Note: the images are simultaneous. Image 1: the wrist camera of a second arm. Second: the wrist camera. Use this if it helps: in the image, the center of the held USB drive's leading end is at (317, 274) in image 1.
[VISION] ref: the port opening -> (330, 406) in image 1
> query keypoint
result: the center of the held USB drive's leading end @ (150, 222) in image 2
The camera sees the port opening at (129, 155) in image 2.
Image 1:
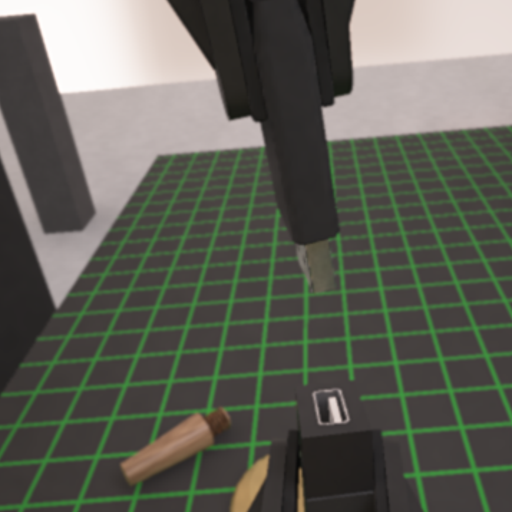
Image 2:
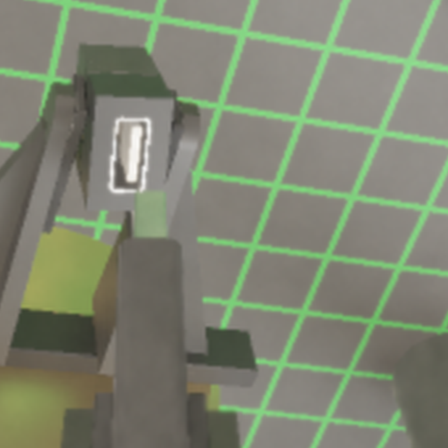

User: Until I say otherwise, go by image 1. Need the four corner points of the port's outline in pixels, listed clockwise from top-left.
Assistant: (314, 392), (338, 389), (347, 421), (320, 424)

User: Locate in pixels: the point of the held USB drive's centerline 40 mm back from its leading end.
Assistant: (279, 65)

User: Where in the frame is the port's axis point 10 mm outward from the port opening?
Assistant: (327, 360)

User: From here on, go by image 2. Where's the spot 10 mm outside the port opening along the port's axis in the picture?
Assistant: (138, 179)

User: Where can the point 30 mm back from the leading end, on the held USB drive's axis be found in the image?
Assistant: (150, 389)

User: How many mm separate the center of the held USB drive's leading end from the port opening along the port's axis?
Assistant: 27.5 mm

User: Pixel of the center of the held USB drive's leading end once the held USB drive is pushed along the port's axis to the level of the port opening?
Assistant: (124, 151)

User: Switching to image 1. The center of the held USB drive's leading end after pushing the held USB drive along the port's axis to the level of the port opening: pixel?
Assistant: (325, 404)

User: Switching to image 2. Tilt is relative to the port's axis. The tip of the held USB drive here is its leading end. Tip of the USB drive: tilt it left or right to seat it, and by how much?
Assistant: Left by 13°

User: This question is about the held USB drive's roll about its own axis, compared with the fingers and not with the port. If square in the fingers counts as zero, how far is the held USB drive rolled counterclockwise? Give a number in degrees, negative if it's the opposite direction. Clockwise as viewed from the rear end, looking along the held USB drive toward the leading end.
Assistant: 0

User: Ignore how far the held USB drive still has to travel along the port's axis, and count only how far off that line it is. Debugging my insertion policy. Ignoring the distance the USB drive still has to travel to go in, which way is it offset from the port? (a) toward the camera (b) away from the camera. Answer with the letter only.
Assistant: a

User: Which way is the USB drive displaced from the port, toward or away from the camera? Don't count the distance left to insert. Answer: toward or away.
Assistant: toward

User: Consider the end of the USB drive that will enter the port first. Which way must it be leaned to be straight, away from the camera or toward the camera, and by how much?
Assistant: Away from the camera, 13°

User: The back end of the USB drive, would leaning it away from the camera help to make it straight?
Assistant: No

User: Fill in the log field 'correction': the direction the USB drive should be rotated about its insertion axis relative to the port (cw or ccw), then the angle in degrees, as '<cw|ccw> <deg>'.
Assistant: cw 7
